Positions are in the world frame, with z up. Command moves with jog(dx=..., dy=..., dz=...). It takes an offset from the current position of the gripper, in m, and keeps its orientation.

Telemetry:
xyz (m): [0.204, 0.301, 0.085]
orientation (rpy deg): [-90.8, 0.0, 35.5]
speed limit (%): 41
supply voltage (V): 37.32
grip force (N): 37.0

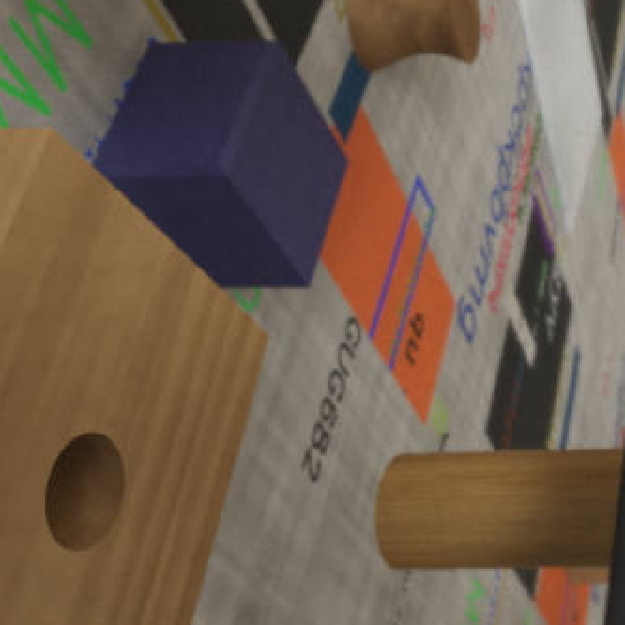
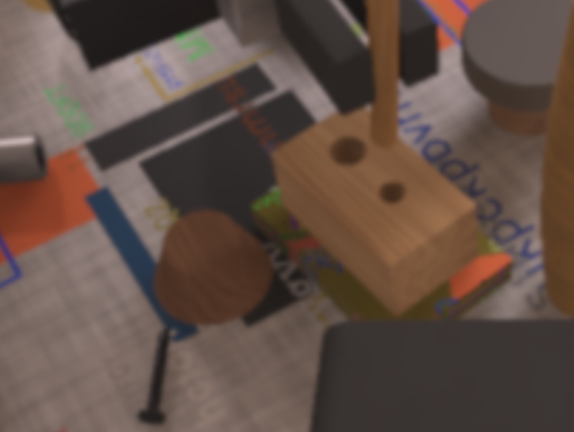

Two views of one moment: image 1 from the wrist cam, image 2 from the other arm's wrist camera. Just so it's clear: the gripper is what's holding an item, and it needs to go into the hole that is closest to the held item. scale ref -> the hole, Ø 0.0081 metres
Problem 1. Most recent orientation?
[-90.8, 0.0, 35.5]
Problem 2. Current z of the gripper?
0.085
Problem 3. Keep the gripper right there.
jog(dx=0.000, dy=0.000, dz=0.000)
